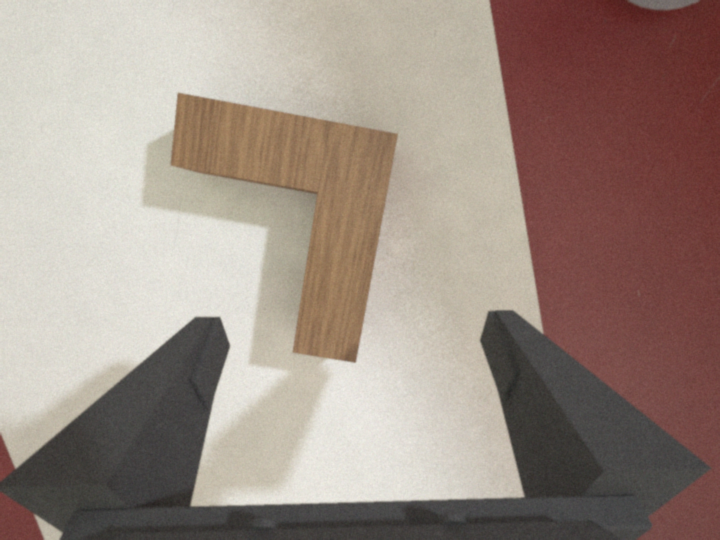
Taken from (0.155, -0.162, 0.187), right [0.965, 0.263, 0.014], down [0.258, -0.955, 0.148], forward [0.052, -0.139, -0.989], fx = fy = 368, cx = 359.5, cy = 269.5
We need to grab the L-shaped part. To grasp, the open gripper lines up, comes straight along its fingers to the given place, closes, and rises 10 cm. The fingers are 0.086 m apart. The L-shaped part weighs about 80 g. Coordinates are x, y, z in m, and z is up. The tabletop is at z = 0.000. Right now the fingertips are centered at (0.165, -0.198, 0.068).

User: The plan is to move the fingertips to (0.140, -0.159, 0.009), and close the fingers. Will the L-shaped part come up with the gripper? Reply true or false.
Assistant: true
